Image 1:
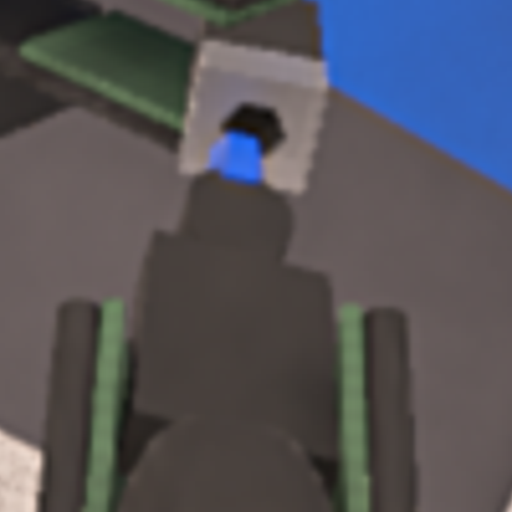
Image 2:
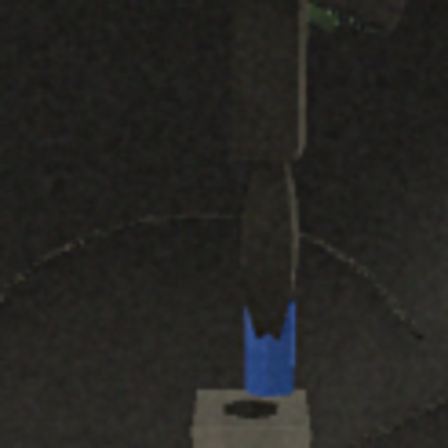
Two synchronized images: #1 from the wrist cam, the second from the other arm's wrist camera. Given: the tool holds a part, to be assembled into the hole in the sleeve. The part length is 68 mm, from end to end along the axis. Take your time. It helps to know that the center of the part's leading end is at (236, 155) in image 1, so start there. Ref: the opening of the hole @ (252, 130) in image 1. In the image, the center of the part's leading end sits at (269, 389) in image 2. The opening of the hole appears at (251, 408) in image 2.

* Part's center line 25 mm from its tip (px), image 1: (232, 289)
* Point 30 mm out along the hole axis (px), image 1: (251, 290)
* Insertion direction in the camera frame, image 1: [0.02, -0.48, 0.88]
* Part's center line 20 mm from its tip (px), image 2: (270, 187)
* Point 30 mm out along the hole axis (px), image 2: (251, 103)
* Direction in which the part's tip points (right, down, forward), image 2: [0.00, 0.94, 0.34]
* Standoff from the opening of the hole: 2 mm
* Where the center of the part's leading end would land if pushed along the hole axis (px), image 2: (269, 412)
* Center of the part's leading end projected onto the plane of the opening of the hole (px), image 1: (236, 145)
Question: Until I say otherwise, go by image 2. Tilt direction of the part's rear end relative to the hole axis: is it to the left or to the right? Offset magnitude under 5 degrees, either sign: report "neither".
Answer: neither
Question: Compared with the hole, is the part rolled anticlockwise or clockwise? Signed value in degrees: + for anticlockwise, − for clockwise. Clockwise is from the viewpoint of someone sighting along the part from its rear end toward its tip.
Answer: -5
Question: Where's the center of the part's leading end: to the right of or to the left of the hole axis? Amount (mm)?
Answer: Right, 2 mm
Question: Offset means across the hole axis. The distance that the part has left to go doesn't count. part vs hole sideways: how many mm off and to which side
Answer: 2 mm, right
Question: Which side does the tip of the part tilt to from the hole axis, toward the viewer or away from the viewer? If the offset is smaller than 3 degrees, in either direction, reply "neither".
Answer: neither
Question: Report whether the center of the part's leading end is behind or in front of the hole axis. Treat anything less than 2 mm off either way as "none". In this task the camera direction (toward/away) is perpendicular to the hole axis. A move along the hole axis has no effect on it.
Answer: none
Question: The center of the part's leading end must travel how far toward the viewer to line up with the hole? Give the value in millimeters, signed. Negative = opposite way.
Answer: -1
